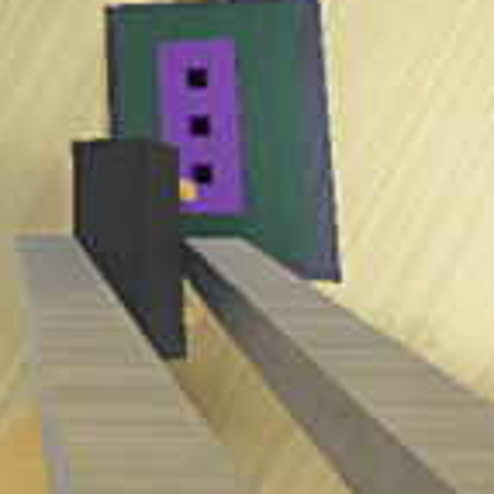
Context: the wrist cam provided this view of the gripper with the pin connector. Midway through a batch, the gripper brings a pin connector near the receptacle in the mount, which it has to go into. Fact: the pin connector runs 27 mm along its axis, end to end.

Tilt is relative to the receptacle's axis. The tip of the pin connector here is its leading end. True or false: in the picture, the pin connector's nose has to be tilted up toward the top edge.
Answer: True
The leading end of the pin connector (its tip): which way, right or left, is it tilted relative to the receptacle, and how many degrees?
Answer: Right, 14°
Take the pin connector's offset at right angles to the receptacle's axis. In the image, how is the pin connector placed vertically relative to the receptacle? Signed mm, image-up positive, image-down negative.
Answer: -19.6 mm
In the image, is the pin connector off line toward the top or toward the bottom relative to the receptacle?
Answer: Toward the bottom
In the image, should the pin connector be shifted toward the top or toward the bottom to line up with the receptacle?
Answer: Toward the top
